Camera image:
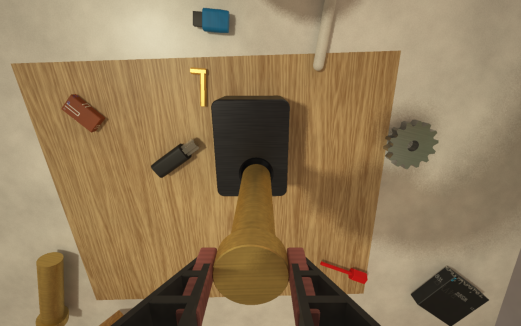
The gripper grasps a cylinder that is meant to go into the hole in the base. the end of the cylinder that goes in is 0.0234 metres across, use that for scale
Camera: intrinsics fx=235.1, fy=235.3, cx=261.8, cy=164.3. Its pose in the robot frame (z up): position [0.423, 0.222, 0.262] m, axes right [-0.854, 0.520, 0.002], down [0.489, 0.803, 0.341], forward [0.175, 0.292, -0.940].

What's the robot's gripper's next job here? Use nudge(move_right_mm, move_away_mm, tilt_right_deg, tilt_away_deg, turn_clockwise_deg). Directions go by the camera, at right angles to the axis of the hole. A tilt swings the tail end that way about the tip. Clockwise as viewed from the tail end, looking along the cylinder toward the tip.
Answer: nudge(-0.3, -0.1, 0, 0, 0)

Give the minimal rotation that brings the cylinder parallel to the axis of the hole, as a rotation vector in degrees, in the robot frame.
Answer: [0, 0, 0]

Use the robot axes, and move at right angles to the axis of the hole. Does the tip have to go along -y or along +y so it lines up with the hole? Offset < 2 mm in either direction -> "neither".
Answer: neither

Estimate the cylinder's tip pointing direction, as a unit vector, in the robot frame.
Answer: [0.00, 0.00, -1.00]
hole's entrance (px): (256, 173)
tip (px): (256, 177)
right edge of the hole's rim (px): (271, 174)
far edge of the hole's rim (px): (255, 187)
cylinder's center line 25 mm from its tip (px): (255, 190)
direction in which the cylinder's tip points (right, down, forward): [0.00, -0.34, 0.94]
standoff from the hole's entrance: 7.0 mm
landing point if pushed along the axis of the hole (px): (256, 174)
